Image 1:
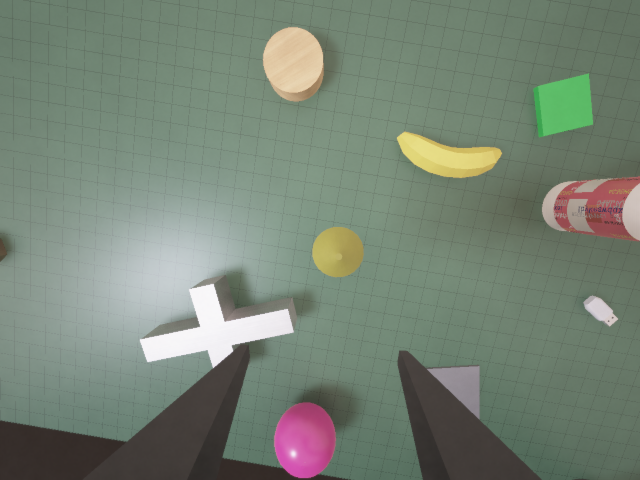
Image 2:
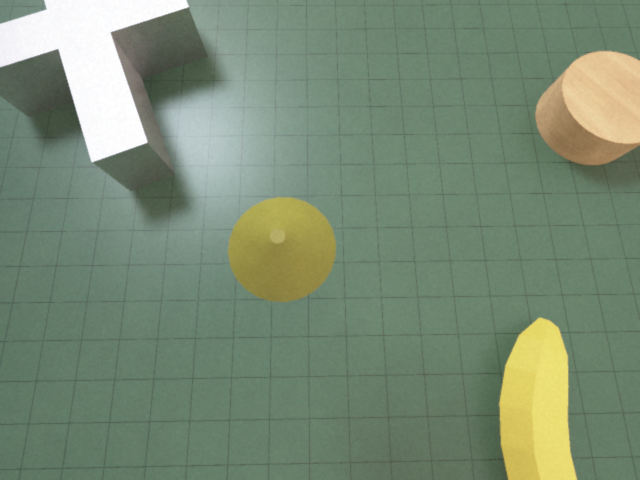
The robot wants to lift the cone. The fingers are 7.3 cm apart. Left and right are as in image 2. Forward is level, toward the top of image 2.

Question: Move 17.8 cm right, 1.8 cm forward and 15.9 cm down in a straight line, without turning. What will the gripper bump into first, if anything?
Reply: The wooden cylinder
